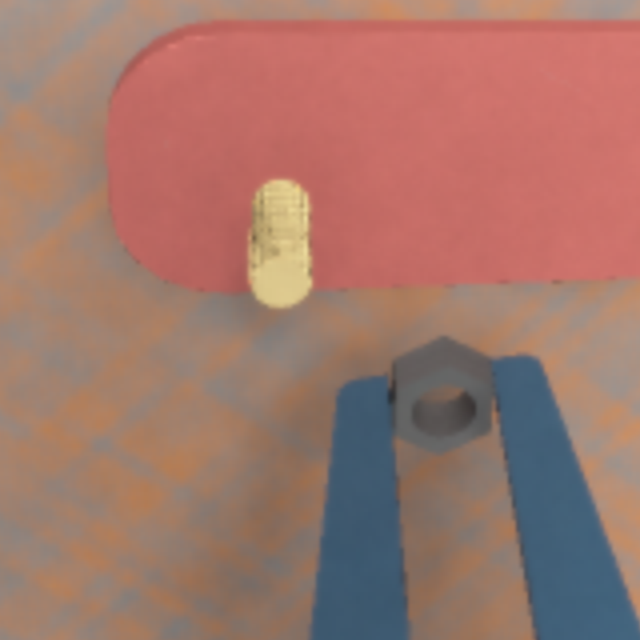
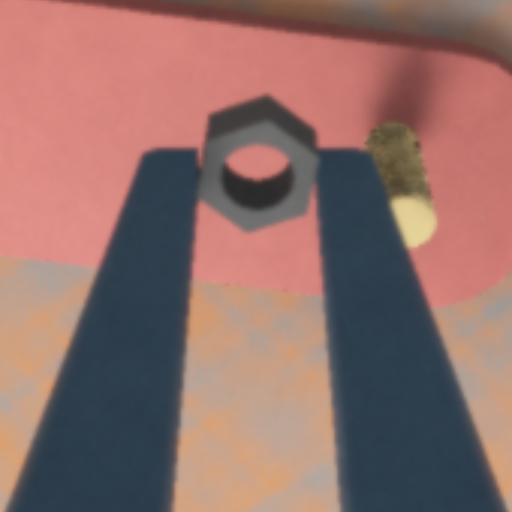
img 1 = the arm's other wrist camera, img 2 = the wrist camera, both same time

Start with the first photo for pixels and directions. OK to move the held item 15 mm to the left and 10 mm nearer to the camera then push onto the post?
Yes. It's already straight, so go ahead.
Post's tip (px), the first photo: [281, 284]
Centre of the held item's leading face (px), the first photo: [439, 378]
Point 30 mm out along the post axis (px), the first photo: [282, 502]
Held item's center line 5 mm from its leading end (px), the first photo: [443, 411]
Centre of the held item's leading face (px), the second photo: [257, 147]
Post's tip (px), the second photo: [406, 223]
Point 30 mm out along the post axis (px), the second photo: [451, 462]
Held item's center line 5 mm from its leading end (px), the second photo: [257, 177]
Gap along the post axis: 5 mm
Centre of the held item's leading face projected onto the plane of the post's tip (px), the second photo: [258, 121]
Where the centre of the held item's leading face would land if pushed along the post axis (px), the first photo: [435, 348]
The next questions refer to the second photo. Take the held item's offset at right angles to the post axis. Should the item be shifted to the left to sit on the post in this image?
No
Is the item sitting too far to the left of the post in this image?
Yes
